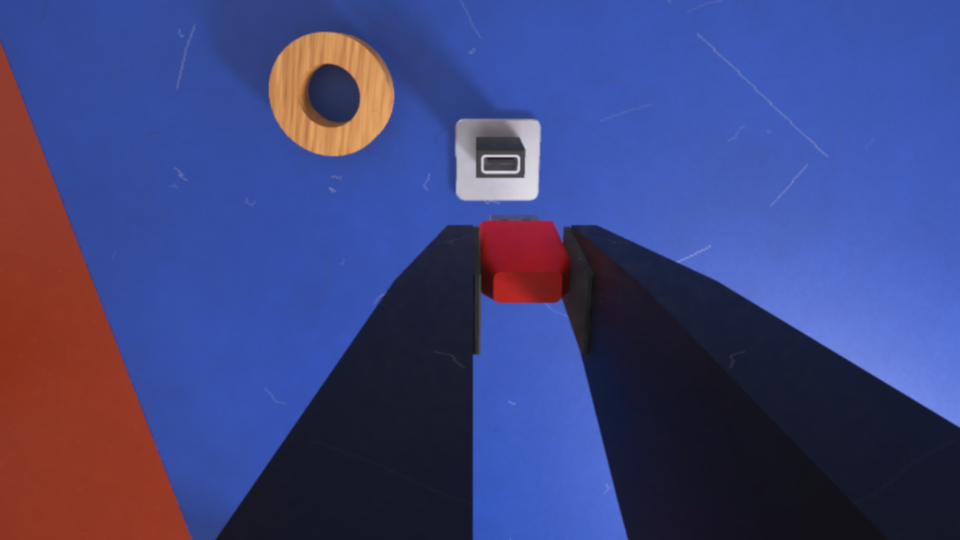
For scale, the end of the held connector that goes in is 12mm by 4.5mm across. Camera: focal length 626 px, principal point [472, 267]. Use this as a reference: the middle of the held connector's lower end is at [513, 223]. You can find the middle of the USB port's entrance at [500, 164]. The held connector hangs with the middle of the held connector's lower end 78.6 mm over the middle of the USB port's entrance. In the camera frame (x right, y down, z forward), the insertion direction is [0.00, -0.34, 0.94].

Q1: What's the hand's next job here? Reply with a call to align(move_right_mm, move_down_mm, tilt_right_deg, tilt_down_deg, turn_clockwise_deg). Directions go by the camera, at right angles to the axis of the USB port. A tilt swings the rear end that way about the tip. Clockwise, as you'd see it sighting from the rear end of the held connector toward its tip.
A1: align(0.0, -0.2, 0, 0, 0)
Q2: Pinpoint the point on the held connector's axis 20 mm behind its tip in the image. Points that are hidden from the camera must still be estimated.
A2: [519, 248]
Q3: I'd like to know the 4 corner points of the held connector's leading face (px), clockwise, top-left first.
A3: [489, 214], [537, 214], [537, 231], [489, 231]
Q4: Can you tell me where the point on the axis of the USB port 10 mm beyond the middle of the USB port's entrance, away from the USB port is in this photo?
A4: [501, 169]
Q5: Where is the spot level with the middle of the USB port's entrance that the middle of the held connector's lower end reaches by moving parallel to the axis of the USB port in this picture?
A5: [500, 164]
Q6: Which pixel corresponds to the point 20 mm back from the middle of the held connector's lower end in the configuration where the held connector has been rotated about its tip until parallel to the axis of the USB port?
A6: [519, 247]
